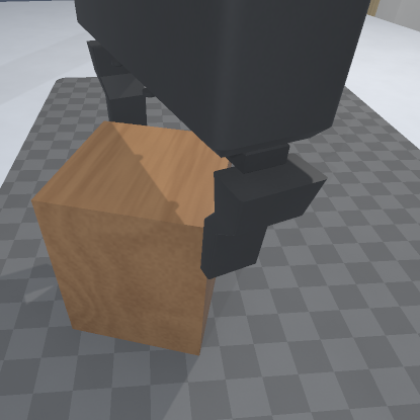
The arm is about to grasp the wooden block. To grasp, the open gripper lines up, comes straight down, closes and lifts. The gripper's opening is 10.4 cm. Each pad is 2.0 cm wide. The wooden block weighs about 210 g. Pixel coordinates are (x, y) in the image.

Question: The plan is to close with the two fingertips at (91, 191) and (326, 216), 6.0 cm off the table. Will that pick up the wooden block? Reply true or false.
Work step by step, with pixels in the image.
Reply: Way in: a finger hits the wooden block at (84, 143).
Answer: false
